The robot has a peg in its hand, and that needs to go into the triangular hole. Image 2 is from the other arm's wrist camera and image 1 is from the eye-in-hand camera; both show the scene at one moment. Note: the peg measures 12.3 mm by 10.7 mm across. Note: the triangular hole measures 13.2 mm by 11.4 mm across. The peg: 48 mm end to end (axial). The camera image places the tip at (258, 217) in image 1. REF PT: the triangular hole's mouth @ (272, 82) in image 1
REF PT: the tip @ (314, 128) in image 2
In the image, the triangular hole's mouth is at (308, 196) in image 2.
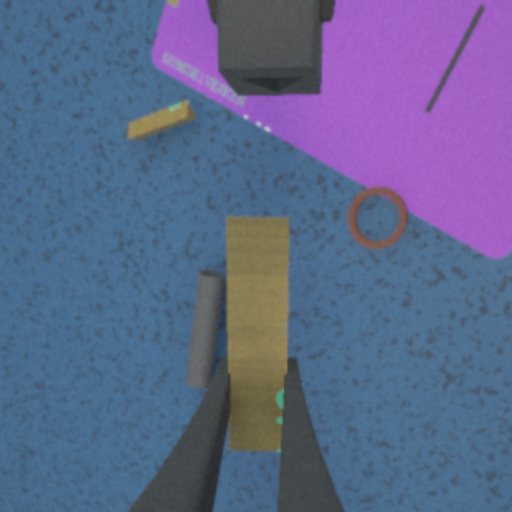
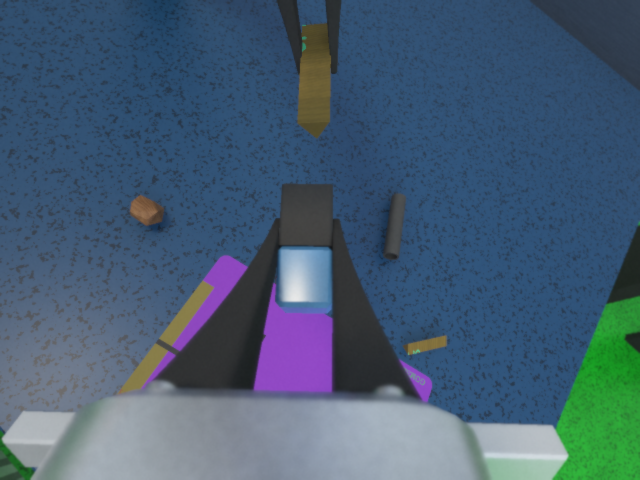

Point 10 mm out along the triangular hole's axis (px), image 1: (272, 137)
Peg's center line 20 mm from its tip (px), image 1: (258, 317)
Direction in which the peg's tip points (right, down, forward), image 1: [0.01, -0.97, -0.25]
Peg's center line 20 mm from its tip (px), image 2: (316, 85)
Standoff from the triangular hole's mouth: 25.9 mm
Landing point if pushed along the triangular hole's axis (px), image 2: (312, 189)
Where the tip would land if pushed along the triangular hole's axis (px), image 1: (259, 74)

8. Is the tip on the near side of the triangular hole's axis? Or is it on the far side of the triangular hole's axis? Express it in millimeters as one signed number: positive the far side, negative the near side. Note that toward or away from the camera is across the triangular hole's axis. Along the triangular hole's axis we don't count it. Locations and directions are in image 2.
-5.8

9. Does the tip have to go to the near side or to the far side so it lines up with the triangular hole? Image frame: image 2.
Far side

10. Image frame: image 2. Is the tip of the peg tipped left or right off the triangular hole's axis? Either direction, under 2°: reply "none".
none
